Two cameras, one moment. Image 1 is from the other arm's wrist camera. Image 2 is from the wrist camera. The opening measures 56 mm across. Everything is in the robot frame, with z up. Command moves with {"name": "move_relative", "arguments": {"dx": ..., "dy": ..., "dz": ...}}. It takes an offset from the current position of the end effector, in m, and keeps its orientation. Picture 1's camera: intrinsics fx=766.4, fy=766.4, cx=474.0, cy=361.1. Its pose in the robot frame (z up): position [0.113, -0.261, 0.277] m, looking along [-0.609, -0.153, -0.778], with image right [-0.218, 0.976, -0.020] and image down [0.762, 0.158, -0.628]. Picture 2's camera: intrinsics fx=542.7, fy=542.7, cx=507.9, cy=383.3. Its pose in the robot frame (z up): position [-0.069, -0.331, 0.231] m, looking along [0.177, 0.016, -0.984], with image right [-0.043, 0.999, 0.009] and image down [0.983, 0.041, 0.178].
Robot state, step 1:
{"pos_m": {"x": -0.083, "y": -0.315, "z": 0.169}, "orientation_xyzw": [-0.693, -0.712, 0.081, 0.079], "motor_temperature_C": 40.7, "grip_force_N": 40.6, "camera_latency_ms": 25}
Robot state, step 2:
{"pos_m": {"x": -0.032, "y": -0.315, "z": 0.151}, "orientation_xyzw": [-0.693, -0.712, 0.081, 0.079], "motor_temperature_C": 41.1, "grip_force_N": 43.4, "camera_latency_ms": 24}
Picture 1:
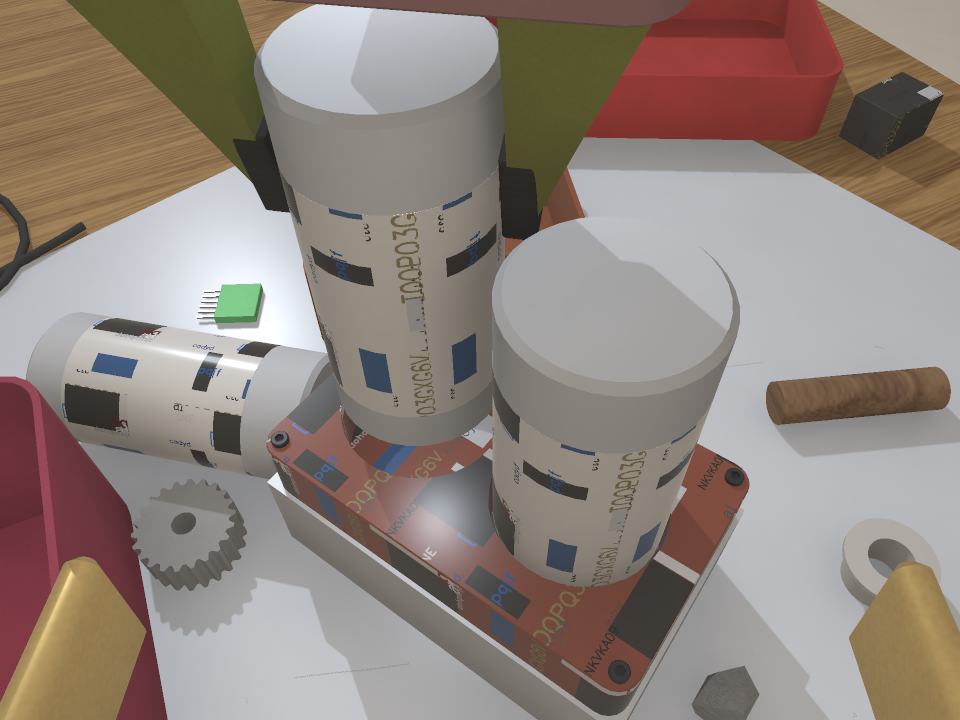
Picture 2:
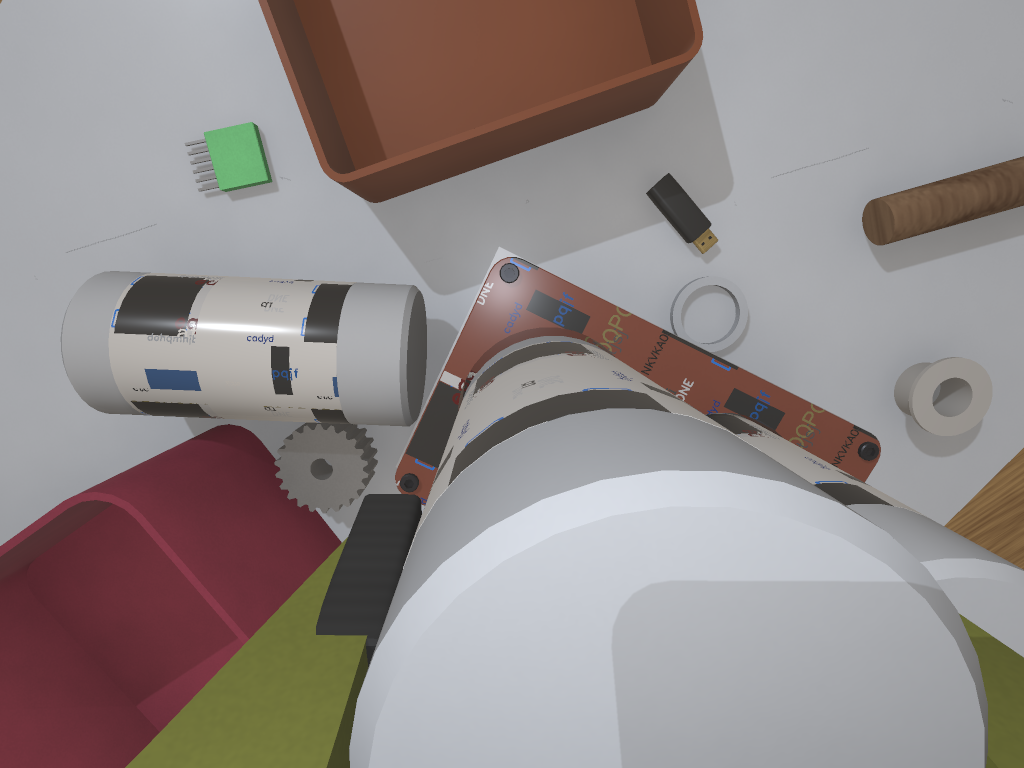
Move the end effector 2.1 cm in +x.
{"name": "move_relative", "arguments": {"dx": 0.021, "dy": 0.000, "dz": 0.000}}
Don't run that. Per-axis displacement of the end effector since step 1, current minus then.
{"x": 0.051, "y": 0.000, "z": -0.018}
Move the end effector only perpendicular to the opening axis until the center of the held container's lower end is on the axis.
{"name": "move_relative", "arguments": {"dx": 0.000, "dy": 0.000, "dz": 0.000}}
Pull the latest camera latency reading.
24 ms
